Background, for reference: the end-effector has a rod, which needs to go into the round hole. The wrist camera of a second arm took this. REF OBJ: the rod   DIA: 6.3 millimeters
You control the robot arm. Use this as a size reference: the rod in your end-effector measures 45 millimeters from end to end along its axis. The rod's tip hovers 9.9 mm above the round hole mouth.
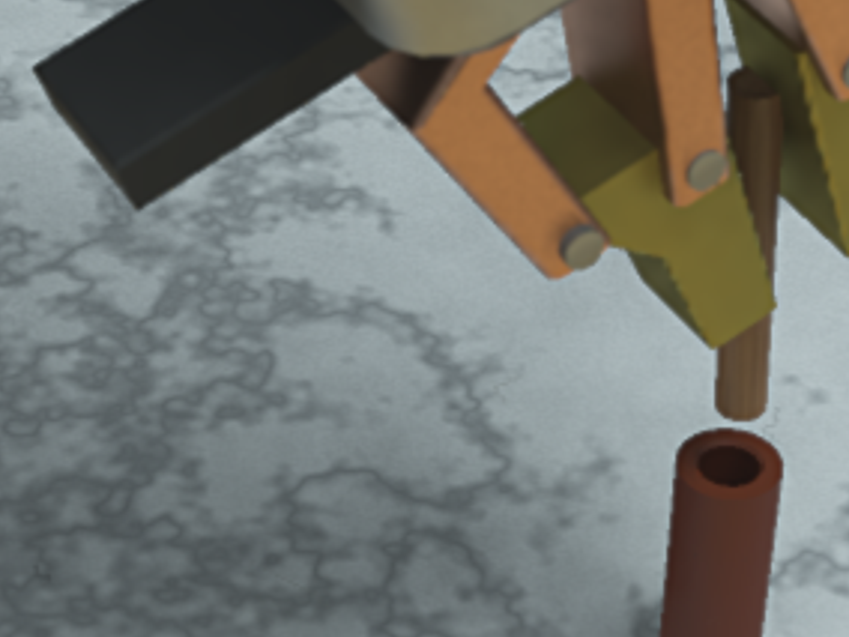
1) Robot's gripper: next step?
Tilt the rod's upper end 3 degrees to the right and 2 degrees away from the viewer, pivoting on its bottom. Shift the rod 1 mm to the left and 1 mm away from the viewer. Then slide it straight in.
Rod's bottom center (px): [740, 404]
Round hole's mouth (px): [729, 463]
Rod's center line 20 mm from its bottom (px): [747, 270]
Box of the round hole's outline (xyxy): [698, 442, 760, 484]
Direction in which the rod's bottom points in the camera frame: [0.00, 0.66, 0.75]
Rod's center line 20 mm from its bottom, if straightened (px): [755, 267]
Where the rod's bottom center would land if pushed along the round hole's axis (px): [733, 467]
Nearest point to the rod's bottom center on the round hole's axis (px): [736, 399]
